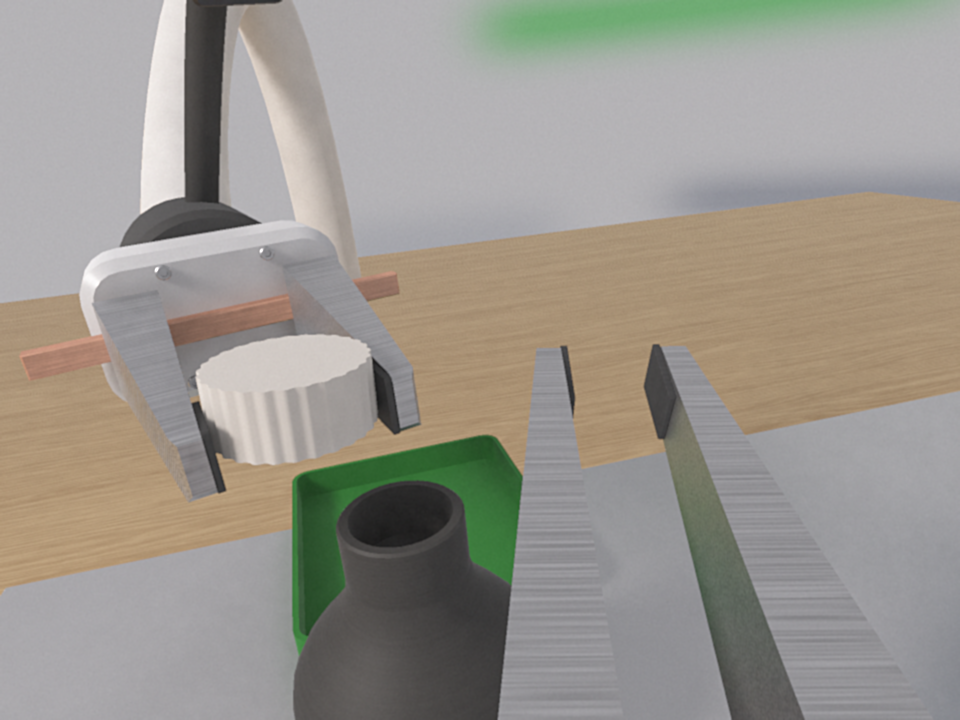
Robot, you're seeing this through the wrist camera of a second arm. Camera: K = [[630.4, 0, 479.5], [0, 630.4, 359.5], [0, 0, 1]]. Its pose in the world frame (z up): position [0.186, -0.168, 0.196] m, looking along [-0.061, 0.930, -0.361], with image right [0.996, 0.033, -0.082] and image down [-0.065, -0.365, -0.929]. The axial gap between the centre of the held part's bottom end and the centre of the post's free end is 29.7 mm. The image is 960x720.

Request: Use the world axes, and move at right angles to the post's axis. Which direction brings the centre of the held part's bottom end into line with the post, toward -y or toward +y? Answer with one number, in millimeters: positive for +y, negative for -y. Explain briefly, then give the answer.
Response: Move to the right ≈ 20.4 mm, along [0.95, 0.31, 0.00]
Move away from the viewer ≈ -0.3 mm, along [-0.31, 0.95, 0.00]
y: 20.4 × 0.31 + -0.3 × 0.95 = 6.0 mm
Answer: 6.0
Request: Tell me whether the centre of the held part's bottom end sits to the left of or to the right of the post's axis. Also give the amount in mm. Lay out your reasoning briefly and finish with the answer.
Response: Lower end at [296, 424], post at [400, 513]
Gap along the axis ≈ 29.7 mm
Pushed straight on, it lands at [318, 532]
Its miss has a component of 83.7 px to the left
Scale that way ≈ 4.11 px/mm
Offset = 83.7 / 4.11 = 20.4 mm
Answer: Left, 20.4 mm
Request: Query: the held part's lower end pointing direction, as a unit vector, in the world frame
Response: [-0.04, -0.03, -1.00]
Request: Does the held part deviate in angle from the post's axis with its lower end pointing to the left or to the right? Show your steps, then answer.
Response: Lower end at [296, 424]
10 mm back along its center line: [290, 384]
If it were straight, that would be at [288, 385]
The difference has a component of 2.0 px to the right
At about 4.65 px/mm, that's 2.0 / 4.65 = 0.4 mm
Its back end leans asin(0.4 / 10) = 2° that way, so its lower end points to the left
Answer: Left
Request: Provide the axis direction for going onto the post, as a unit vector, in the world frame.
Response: [0.00, 0.00, -1.00]
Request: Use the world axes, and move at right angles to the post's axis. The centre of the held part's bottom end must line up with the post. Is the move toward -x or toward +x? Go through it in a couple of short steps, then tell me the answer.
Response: Move to the right ≈ 20.4 mm, along [0.95, 0.31, 0.00]
Move away from the viewer ≈ -0.3 mm, along [-0.31, 0.95, 0.00]
x: 20.4 × 0.95 + -0.3 × -0.31 = 19.5 mm
Answer: +x
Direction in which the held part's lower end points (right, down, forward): [0.04, 0.94, 0.34]
